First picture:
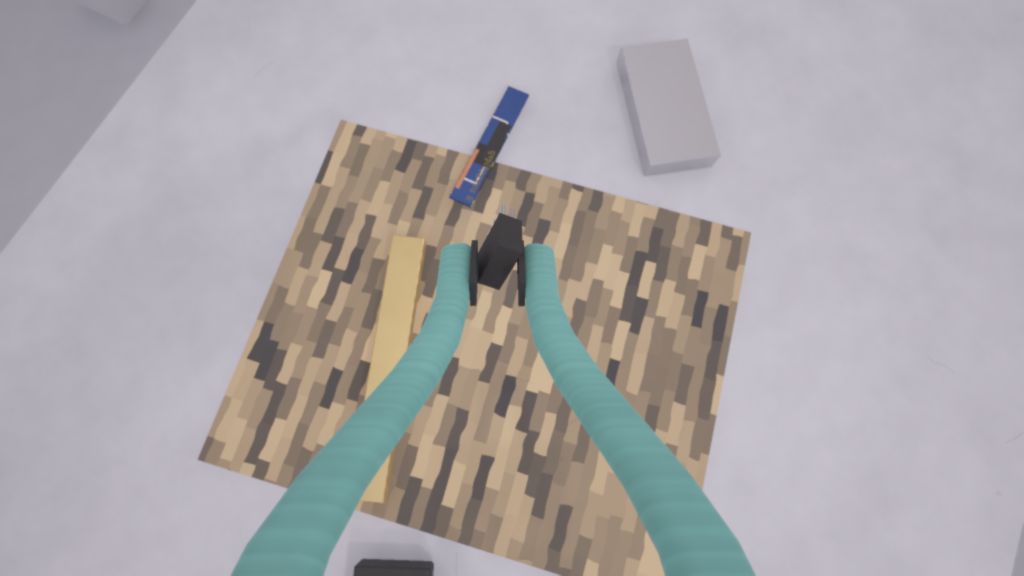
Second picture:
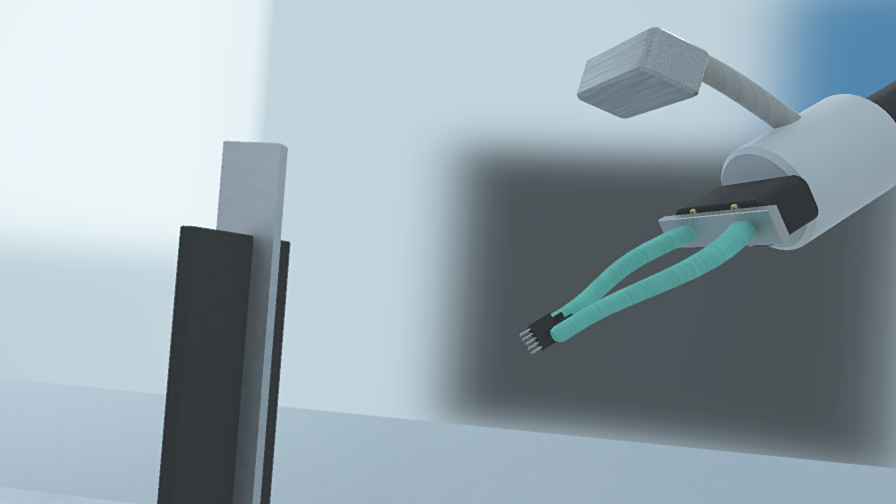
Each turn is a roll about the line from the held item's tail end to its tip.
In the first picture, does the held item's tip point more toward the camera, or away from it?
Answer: Away

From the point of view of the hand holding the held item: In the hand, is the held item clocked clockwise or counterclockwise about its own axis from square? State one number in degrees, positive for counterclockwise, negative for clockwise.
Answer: -23.8

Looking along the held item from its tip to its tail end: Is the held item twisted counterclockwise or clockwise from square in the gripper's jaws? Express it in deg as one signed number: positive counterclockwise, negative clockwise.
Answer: 23.8
